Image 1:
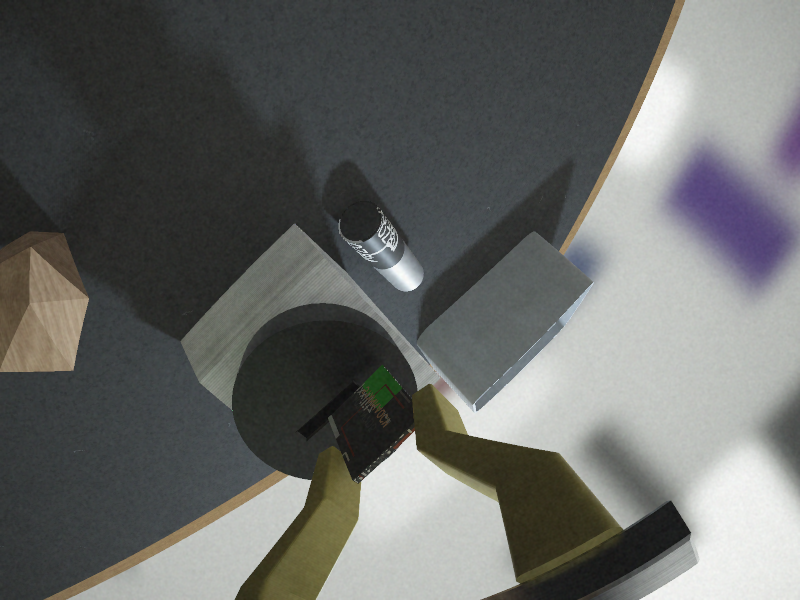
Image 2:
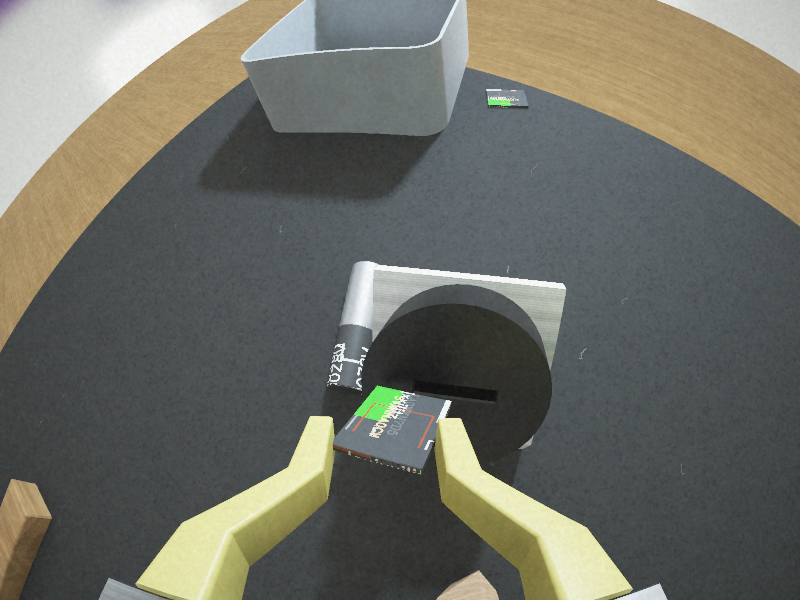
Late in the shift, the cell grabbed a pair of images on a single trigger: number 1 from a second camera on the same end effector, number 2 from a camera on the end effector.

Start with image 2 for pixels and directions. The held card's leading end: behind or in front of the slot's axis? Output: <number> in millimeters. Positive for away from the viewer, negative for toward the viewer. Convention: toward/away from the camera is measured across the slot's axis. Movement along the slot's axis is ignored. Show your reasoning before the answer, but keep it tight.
Image 2: leading end at [413, 396], slot at [454, 392]
Image 1: leading end at [356, 393], slot at [329, 412]
Let g be the gap along the axis, d the offset away from image 2's camera, and s the offset to the right in image 2
s ≈ -12.0 mm
In image 2 it looks 3.6 mm out along the axis: 0.55 g + 0.83 d + 0.08 s = 3.6
In image 1 it looks -4.4 mm out along the axis: 0.53 g - 0.75 d + 0.4 s = -4.4
Solving: g = 4.4 mm, d = 2.6 mm
Answer: 2.6

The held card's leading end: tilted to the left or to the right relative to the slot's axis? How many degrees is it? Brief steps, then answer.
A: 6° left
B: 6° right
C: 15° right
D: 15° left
Leading end at [413, 396]
30 mm back along its center line: [377, 454]
If it were straight, that would be at [388, 460]
The difference has a component of 12.7 px to the left
At about 4.06 px/mm, that's 12.7 / 4.06 = 3.1 mm
Its back end leans asin(3.1 / 30) = 6° that way, so its leading end points to the right
Answer: B

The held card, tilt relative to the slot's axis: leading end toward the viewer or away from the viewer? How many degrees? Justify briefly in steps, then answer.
Leading end at [413, 396]
30 mm back along its center line: [377, 454]
If it were straight, that would be at [388, 460]
The difference has a component of 1.5 px toward the viewer
At about 2.78 px/mm, that's 1.5 / 2.78 = 0.5 mm
Its back end leans asin(0.5 / 30) = 1° that way, so its leading end points away from the viewer
Answer: 1° away
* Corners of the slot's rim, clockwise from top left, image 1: [297, 432], [353, 383], [362, 390], [306, 439]
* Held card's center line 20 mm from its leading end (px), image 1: [375, 425]
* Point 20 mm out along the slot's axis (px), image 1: [335, 448]
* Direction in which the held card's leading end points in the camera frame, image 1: [-0.34, -0.18, 0.92]
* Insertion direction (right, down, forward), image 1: [-0.24, -0.23, 0.94]
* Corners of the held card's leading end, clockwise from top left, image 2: [377, 385], [451, 400], [450, 406], [377, 390]
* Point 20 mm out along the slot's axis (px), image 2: [446, 431]
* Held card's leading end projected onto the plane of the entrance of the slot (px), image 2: [416, 388]
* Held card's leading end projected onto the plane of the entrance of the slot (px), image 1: [354, 387]
